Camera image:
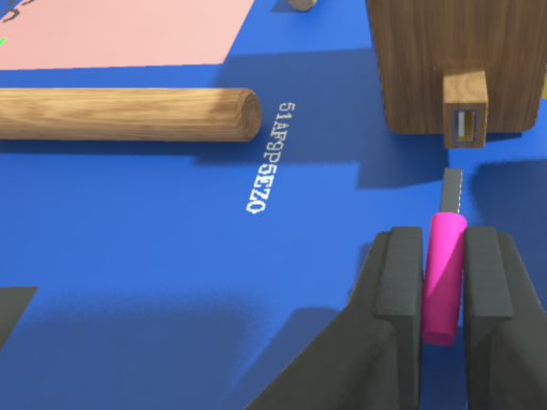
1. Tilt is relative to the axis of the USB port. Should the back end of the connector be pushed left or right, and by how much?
Right, 7°

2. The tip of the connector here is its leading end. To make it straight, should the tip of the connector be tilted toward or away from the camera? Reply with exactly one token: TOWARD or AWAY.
AWAY

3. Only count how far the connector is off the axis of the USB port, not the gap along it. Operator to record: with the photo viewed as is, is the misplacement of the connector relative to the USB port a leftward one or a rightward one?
Leftward
